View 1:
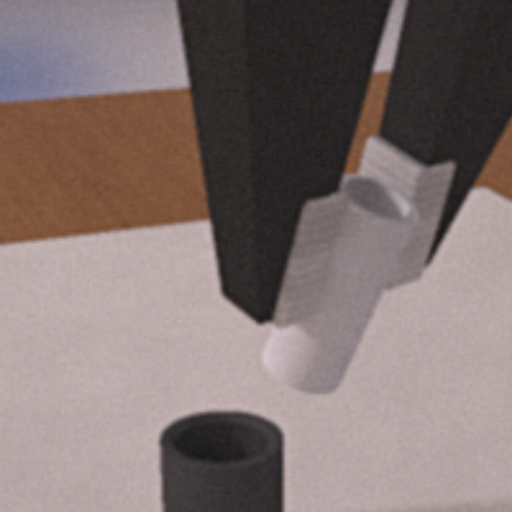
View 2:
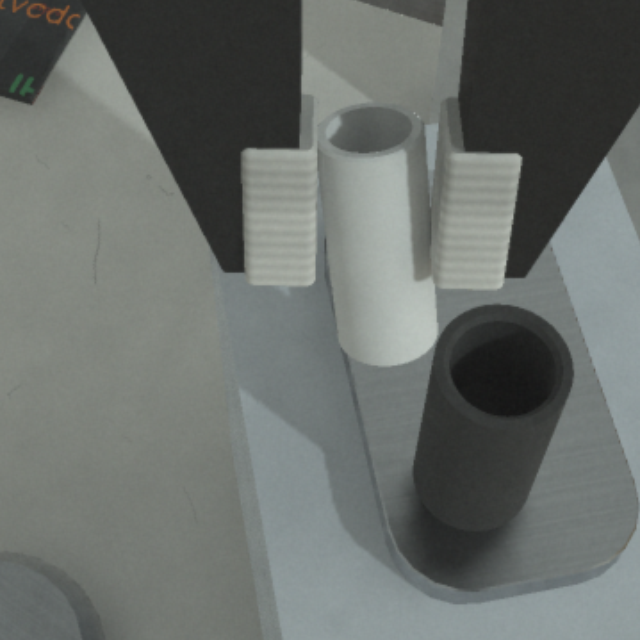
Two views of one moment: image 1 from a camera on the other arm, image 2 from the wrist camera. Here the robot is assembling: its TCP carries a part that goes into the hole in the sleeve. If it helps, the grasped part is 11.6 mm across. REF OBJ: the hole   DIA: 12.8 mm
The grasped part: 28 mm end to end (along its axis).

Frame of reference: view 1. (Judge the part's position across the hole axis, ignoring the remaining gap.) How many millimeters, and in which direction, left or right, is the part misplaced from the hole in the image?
11.0 mm, right
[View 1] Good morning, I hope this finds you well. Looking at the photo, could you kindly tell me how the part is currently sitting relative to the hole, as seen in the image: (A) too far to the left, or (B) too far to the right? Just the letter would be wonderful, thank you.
B
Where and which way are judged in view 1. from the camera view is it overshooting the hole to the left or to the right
to the right
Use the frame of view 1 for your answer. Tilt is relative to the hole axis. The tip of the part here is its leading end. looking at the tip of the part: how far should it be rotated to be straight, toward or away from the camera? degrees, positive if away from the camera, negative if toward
-11°
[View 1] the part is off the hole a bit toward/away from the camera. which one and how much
away, 9.1 mm
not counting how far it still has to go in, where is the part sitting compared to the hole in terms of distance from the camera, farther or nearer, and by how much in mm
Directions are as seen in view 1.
farther, 9.1 mm
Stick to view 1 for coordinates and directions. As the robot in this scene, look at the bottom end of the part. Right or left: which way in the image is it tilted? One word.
left
